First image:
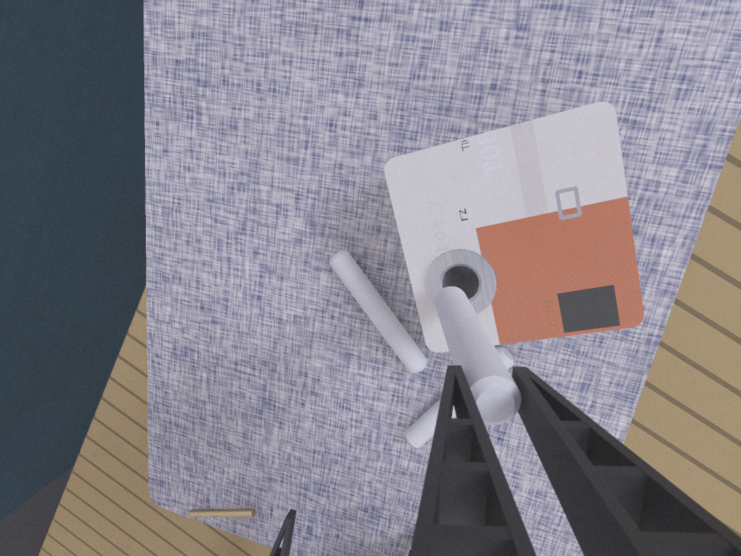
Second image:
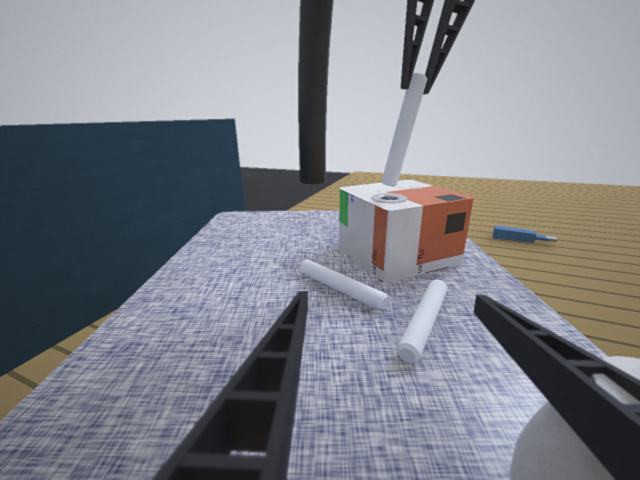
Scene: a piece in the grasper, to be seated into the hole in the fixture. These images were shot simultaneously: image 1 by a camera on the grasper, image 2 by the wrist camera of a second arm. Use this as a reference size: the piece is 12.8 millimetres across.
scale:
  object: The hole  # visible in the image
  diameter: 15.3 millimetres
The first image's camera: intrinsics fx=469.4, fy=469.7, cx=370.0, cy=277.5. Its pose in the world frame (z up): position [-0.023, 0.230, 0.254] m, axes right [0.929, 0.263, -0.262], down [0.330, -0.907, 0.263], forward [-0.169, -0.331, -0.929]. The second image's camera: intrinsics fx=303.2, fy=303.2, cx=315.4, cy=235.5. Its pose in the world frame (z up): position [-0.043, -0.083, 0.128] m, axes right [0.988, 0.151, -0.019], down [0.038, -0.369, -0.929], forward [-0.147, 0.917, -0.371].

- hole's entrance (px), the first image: [460, 284]
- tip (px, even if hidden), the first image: [450, 300]
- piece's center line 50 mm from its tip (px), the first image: [471, 349]
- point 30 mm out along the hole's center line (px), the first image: [453, 307]
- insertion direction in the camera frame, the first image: [0.26, -0.26, 0.93]
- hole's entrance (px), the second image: [389, 197]
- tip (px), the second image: [388, 185]
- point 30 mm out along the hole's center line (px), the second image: [391, 161]
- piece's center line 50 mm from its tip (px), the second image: [406, 121]
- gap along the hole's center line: 0.0110 m
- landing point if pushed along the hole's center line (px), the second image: [387, 198]
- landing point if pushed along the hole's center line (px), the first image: [453, 292]
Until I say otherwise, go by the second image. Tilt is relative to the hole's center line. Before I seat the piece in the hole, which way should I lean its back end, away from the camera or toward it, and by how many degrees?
Toward the camera, by 6 degrees.
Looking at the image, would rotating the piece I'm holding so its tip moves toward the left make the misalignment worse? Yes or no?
Yes
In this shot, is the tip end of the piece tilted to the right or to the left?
It's tilted to the left.
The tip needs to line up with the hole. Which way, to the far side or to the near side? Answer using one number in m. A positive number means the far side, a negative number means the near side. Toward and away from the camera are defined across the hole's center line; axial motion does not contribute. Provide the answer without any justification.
0.0045
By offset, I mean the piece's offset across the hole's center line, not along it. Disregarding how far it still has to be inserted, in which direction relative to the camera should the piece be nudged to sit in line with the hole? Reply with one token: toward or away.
away
